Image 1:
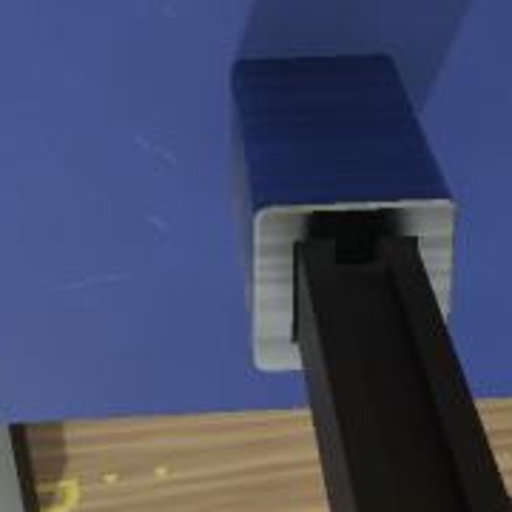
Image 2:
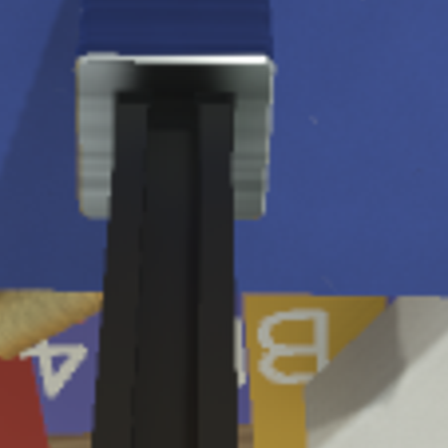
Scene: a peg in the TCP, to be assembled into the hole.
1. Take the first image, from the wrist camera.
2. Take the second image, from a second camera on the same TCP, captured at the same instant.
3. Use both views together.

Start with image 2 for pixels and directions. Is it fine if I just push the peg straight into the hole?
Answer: Yes. It's lined up and straight, so slide it straight in.
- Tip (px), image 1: (354,288)
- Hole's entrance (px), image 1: (354,290)
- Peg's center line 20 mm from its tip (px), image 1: (401,459)
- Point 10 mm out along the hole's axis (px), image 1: (374,366)
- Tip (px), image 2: (173,147)
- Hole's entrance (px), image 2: (172,142)
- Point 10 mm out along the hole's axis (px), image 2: (171,202)
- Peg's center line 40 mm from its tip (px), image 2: (165,424)
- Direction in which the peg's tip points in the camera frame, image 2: [0.05, -0.67, 0.74]
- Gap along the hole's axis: 0 mm
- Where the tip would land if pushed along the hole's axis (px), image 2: (173,146)
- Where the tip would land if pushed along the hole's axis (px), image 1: (354,287)
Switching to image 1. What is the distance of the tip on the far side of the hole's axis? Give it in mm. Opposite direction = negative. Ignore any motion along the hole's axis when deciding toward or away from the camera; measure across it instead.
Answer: 0
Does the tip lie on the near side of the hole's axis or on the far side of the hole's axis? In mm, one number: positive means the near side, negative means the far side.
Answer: 0
